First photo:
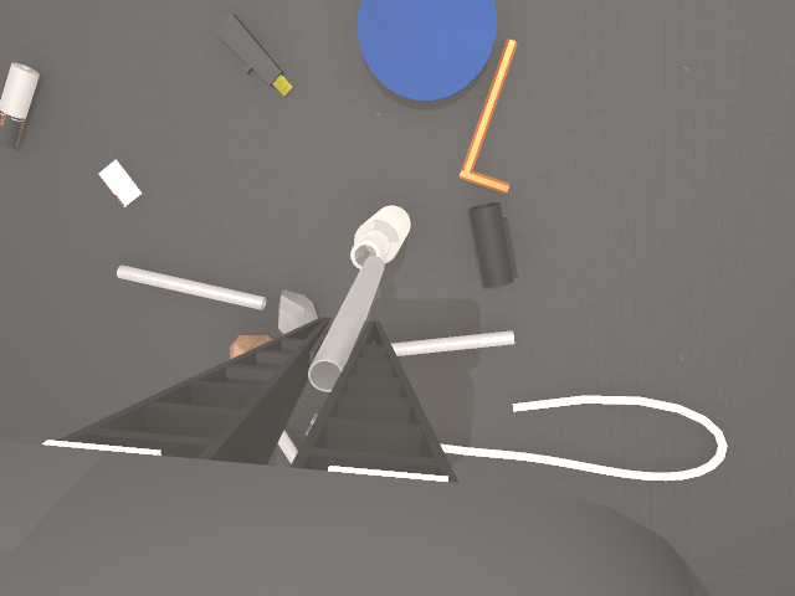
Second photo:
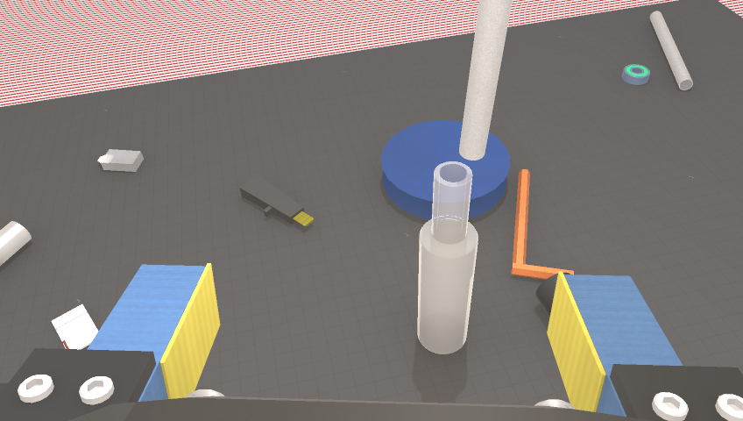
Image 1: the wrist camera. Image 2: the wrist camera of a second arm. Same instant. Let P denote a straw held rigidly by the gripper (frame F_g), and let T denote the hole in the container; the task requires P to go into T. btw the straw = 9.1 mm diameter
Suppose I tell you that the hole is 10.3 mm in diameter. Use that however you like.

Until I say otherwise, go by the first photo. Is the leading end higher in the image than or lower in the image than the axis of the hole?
Lower
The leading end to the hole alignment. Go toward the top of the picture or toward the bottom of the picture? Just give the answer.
Up
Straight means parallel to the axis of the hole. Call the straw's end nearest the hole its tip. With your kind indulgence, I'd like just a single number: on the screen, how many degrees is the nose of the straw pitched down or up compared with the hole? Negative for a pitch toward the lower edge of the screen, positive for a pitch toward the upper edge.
+3°
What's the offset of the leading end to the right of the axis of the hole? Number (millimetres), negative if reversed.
+5.7
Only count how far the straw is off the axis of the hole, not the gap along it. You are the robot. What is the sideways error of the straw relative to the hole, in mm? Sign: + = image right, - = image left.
+5.7 mm
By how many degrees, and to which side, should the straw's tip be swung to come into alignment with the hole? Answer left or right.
2 degrees, right
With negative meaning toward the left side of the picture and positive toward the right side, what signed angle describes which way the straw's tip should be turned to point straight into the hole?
+2°
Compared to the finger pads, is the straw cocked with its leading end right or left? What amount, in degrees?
Left, 1°
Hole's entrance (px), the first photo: (365,255)
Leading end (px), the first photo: (374,265)
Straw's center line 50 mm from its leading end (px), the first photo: (357,304)
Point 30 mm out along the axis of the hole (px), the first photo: (353,270)
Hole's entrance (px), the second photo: (453,172)
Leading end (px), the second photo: (471,151)
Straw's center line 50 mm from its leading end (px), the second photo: (492,22)
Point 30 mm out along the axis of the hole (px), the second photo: (457,104)
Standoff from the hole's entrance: 11.0 mm
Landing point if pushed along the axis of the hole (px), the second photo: (469,175)
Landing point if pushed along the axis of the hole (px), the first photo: (377,260)
